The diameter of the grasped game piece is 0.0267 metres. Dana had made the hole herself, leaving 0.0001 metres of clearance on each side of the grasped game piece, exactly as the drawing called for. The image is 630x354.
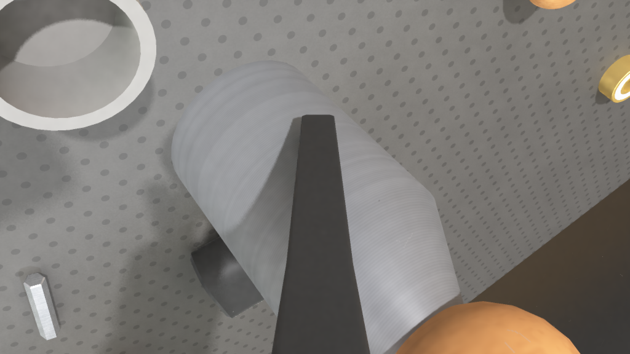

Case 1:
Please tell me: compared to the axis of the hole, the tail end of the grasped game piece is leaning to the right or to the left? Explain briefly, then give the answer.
Leading end at [245, 129]
30 mm back along its center line: [352, 252]
If it were straight, that would be at [329, 264]
The difference has a component of 26.0 px to the right
At about 7.21 px/mm, that's 26.0 / 7.21 = 3.6 mm
Its tail end leans asin(3.6 / 30) = 7° that way, so its leading end points to the left
Answer: right
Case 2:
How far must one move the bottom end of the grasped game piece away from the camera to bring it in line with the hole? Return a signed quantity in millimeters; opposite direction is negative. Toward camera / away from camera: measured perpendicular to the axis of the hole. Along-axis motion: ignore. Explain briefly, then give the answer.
Leading end at [245, 129], hole at [65, 57]
Gap along the axis ≈ 28.8 mm
Pushed straight in, it lands at [188, 40]
Its miss has a component of 33.1 px further from the camera
Scale that way ≈ 4.64 px/mm
Offset = 33.1 / 4.64 = 7.1 mm
Answer: -7.1
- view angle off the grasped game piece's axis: 48 degrees
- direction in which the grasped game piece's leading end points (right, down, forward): [-0.56, -0.61, 0.56]
